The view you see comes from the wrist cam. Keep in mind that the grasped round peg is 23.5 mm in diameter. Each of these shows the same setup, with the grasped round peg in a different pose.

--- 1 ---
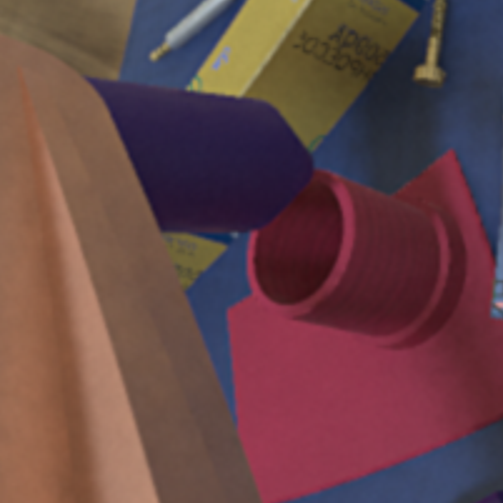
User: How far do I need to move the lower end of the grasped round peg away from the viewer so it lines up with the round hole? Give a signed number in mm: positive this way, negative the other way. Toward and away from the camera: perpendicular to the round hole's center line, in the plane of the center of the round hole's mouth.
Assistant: -4.7

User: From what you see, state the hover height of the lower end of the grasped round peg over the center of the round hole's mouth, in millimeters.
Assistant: 1.4

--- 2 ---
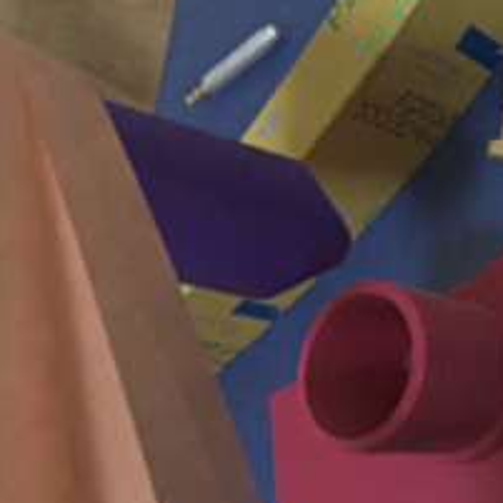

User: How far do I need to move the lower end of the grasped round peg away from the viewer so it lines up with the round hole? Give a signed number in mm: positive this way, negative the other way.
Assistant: -10.3

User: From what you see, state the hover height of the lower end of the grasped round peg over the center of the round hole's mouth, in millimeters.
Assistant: 1.8

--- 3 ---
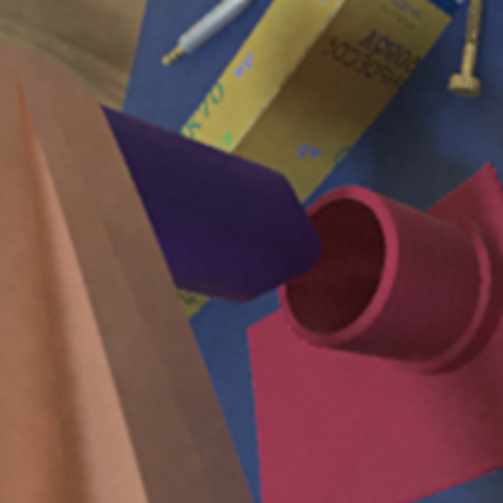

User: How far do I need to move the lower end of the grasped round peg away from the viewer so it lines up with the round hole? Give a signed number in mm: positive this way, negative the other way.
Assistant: -7.6

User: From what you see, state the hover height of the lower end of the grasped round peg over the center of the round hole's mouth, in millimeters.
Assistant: 0.1

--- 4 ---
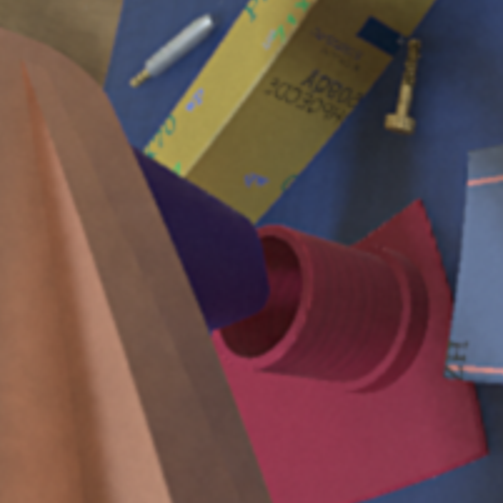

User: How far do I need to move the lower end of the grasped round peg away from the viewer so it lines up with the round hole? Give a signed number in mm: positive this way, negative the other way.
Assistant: -0.1

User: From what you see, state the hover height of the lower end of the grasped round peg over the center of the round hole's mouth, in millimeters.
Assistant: 1.0

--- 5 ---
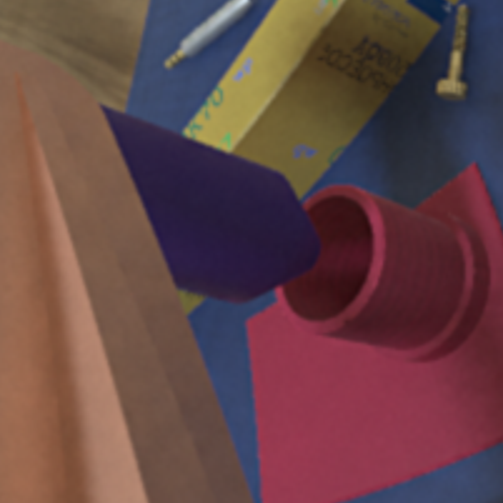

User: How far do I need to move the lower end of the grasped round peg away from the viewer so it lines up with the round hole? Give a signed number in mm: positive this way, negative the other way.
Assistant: 0.0

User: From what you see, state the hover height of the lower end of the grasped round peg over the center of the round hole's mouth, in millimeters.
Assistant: 5.5
